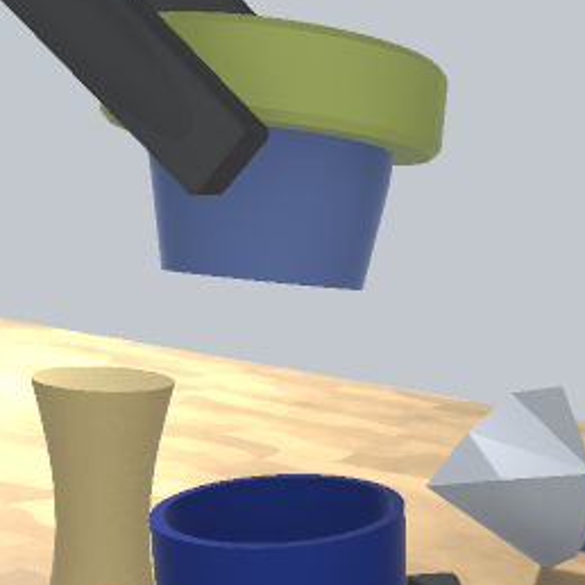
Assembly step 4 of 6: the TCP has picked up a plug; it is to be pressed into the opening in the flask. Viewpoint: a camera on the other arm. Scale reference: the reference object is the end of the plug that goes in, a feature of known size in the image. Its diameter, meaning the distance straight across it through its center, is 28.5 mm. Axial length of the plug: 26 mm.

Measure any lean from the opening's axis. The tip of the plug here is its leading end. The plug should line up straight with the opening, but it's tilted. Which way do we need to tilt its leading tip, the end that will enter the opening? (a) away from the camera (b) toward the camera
a
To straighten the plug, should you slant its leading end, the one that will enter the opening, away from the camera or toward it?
away
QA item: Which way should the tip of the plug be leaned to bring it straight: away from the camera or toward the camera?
The tip should be leaned 3° away from the camera.
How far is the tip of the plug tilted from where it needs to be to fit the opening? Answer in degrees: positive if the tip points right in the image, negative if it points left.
-8°
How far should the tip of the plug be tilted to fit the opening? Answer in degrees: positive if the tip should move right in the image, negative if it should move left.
+8°
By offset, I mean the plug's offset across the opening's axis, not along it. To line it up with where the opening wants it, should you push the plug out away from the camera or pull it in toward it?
Pull in
